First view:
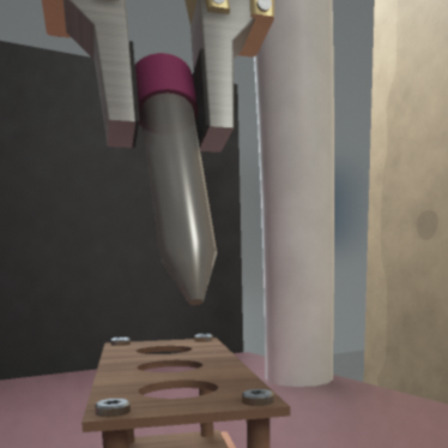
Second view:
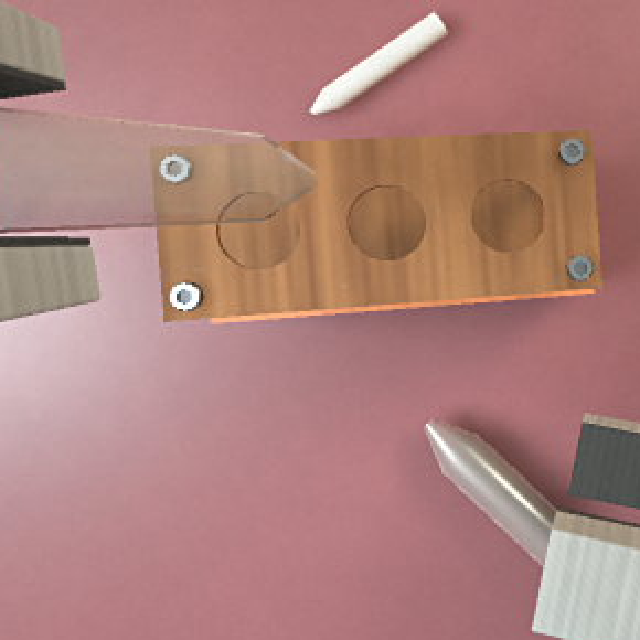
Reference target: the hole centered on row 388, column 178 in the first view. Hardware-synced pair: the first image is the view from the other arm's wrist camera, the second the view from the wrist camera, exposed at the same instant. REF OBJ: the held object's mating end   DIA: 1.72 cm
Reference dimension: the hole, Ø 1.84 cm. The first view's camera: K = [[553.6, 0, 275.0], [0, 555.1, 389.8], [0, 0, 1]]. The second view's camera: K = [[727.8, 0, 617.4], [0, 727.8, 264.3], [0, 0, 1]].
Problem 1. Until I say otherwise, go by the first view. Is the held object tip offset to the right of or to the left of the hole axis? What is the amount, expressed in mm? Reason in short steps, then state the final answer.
Lower end at [195, 302], hole at [178, 388]
Gap along the axis ≈ 16.5 mm
Pushed straight in, it lands at [198, 356]
Its miss has a component of 20.4 px to the right
Scale that way ≈ 3.74 px/mm
Offset = 20.4 / 3.74 = 5.5 mm
Answer: right, 5.5 mm
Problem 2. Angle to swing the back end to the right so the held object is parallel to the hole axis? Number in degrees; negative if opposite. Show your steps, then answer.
Lower end at [195, 302]
50 mm back along its center line: [174, 159]
If it were straight, that would be at [188, 121]
The difference has a component of 15.9 px to the left
At about 3.36 px/mm, that's 15.9 / 3.36 = 4.7 mm
Its back end leans asin(4.7 / 50) = 5° that way, so its lower end points to the right
Answer: 5
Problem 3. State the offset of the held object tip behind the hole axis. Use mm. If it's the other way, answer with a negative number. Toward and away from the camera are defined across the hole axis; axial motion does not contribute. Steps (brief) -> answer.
Lower end at [195, 302], hole at [178, 388]
Gap along the axis ≈ 16.5 mm
Pushed straight in, it lands at [198, 356]
Its miss has a component of 31.0 px away from the viewer
Scale that way ≈ 0.72 px/mm
Offset = 31.0 / 0.72 = 43.1 mm
Answer: 43.1
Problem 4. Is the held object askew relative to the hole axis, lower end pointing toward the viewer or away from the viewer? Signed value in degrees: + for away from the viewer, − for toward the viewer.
-28
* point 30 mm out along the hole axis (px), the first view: [172, 255]
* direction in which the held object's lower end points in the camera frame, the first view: [0.17, 0.96, -0.23]
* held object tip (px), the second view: [309, 179]
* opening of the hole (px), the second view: [508, 215]
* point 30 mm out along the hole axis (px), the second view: [512, 207]
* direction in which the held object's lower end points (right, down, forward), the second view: [0.30, -0.09, 0.95]
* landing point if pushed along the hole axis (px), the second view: [326, 187]
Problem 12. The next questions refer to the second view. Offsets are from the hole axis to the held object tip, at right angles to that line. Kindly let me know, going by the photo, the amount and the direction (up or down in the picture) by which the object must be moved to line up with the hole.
Down, 6.4 mm
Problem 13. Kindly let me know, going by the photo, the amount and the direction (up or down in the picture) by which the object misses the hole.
Up, 6.4 mm
